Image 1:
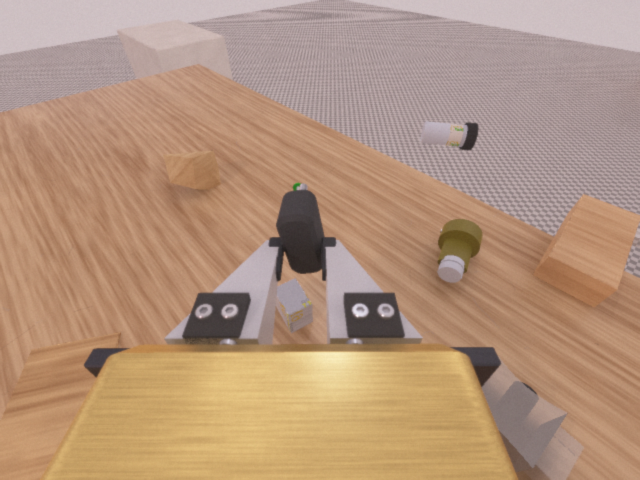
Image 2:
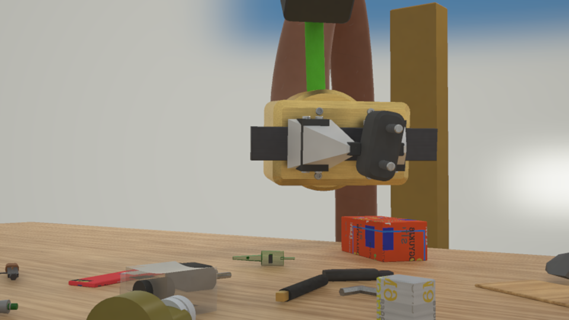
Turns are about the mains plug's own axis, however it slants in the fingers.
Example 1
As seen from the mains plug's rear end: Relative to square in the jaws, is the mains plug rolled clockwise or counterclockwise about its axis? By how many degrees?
counterclockwise, 10 degrees
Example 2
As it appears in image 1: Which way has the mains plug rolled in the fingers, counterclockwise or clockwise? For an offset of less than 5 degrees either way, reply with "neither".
counterclockwise
